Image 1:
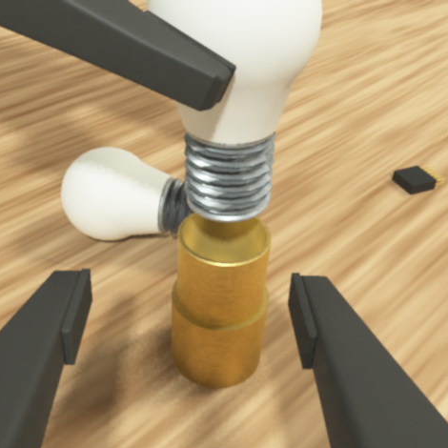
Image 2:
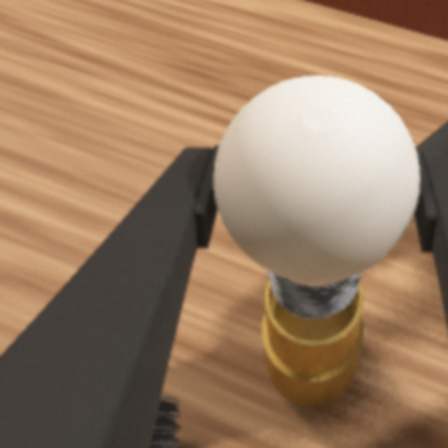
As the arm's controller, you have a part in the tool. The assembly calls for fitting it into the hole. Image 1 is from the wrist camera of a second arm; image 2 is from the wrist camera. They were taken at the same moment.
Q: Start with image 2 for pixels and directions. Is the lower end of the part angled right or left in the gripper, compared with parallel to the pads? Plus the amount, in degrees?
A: 0°
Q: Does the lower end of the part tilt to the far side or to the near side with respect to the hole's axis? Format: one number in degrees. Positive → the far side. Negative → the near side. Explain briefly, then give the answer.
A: If it were straight, the part would be seen about 24° from end-on
It's seen about 22° from end-on
Its top leans 24 - 22 = 2° to the near side, so its lower end points to the far side
Answer: 2
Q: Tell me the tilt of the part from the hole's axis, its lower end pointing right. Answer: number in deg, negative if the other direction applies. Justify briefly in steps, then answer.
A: Lower end at (314, 275)
50 mm back along its center line: (316, 185)
If it were straight, that would be at (317, 177)
The difference has a component of 0.8 px left
At about 4.64 px/mm, that's 0.8 / 4.64 = 0.2 mm
Its top leans asin(0.2 / 50) = 0° that way
Answer: 0
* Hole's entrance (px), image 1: (224, 233)
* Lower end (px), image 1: (227, 199)
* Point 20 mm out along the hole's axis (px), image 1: (228, 180)
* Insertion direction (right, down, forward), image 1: [-0.03, 0.78, 0.62]
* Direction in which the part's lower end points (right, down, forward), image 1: [0.00, 0.80, 0.60]
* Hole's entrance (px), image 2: (314, 295)
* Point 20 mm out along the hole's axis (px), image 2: (315, 265)
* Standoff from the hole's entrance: 13.3 mm
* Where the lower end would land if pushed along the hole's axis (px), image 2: (314, 294)
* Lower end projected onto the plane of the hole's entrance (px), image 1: (225, 233)
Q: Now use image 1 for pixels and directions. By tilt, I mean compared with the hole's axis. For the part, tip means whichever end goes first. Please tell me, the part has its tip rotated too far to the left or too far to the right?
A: Too far to the right.
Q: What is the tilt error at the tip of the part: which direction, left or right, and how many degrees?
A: Right, 2°
